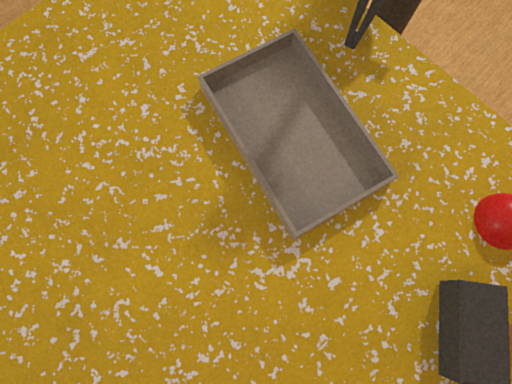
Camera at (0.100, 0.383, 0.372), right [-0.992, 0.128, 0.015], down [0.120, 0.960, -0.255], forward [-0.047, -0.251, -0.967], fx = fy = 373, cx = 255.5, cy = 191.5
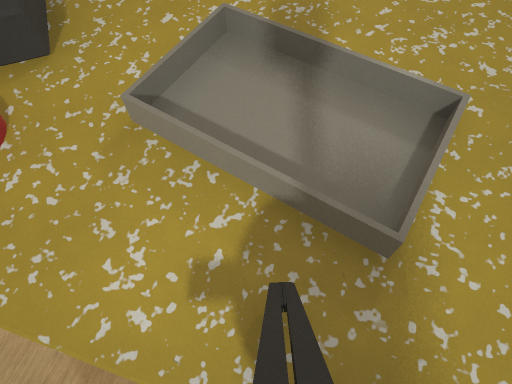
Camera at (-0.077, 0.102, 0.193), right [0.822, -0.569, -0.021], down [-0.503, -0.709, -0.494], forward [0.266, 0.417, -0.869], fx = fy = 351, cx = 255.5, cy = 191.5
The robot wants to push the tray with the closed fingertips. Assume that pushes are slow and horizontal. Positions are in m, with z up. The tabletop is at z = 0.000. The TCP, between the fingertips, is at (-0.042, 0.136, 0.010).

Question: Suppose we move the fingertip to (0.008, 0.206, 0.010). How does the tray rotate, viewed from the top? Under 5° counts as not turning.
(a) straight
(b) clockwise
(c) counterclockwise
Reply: a

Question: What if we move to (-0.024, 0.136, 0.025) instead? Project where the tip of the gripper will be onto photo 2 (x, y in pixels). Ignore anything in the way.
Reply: (312, 255)

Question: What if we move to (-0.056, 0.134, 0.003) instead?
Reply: (262, 307)

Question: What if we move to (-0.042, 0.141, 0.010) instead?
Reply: (275, 277)

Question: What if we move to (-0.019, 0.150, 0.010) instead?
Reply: (301, 241)
